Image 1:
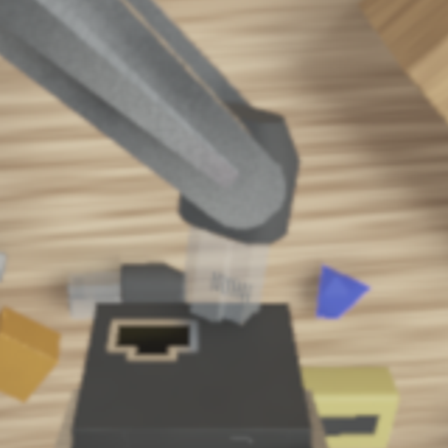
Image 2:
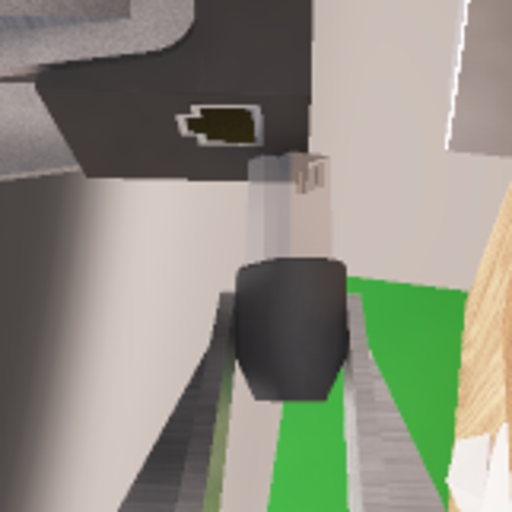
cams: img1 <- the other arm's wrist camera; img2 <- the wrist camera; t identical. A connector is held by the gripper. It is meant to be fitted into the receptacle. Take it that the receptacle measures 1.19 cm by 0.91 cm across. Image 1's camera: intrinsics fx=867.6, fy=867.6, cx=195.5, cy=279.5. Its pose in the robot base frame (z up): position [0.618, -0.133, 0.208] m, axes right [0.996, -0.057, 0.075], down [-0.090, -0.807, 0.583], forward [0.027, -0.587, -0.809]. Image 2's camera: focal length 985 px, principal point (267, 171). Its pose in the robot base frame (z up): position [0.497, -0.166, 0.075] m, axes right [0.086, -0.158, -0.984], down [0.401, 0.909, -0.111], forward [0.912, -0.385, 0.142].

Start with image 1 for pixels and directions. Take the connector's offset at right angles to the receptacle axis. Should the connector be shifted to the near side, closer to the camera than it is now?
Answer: Yes
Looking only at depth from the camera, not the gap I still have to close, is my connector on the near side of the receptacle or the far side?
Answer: It's on the far side.
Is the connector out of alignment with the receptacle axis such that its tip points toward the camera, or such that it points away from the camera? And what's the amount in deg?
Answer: 1 deg toward
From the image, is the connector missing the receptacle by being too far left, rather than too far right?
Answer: No
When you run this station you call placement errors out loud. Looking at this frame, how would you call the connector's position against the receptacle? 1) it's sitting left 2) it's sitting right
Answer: 2
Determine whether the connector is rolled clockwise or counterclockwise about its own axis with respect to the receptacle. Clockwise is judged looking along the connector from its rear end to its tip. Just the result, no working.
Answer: Clockwise
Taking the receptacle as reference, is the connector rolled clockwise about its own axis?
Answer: Yes
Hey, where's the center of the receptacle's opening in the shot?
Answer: (153, 336)
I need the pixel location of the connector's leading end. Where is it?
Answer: (219, 305)
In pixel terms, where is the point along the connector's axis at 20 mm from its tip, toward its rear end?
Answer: (235, 195)
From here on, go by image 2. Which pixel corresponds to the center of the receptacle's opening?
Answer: (228, 125)
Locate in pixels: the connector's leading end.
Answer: (289, 161)
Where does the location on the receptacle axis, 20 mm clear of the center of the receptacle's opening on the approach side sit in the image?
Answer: (221, 271)
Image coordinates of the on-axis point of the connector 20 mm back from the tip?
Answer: (289, 301)
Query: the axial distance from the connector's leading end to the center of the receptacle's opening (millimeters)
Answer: 0.9
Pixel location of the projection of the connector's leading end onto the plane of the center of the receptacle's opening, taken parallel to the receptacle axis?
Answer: (289, 156)
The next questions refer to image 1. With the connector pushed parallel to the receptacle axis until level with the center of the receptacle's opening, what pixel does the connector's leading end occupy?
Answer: (219, 310)
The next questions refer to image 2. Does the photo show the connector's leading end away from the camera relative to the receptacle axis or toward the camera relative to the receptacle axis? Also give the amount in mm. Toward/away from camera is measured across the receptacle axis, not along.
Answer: 10.5 mm away
